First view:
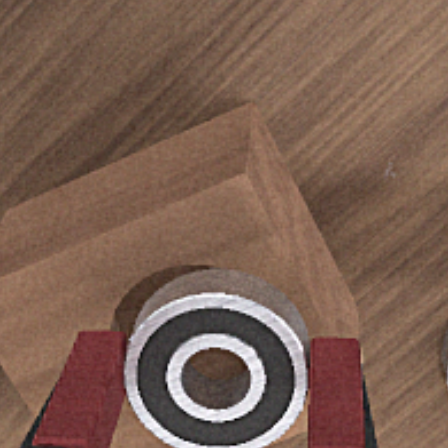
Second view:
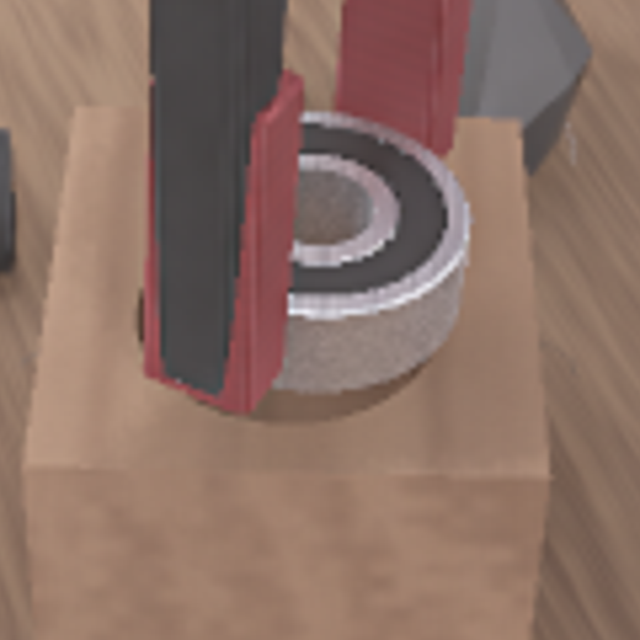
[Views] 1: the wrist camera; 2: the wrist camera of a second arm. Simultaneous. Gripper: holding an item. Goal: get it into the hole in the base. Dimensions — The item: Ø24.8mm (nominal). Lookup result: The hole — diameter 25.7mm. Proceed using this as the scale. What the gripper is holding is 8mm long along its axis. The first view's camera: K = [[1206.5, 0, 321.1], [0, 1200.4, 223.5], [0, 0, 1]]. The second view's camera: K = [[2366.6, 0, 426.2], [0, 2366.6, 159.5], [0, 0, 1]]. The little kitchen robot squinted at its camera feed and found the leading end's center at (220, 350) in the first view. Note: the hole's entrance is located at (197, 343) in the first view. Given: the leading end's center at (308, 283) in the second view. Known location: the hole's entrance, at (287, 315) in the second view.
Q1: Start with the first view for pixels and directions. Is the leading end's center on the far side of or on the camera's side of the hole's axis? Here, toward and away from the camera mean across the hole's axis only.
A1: Camera's side
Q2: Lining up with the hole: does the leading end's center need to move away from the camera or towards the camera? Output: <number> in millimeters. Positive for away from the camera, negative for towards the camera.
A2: +4.3
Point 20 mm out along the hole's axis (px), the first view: (185, 417)
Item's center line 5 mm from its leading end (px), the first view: (217, 367)
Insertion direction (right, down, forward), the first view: [-0.02, -0.40, 0.92]
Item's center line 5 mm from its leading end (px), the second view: (312, 237)
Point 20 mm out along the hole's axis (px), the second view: (293, 132)
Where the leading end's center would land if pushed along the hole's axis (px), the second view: (306, 358)
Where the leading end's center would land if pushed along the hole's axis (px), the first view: (224, 321)
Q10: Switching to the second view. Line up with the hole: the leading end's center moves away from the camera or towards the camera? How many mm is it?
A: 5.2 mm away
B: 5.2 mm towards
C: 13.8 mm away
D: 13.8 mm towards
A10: A
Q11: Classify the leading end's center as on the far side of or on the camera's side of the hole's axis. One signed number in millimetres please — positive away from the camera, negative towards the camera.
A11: -5.2
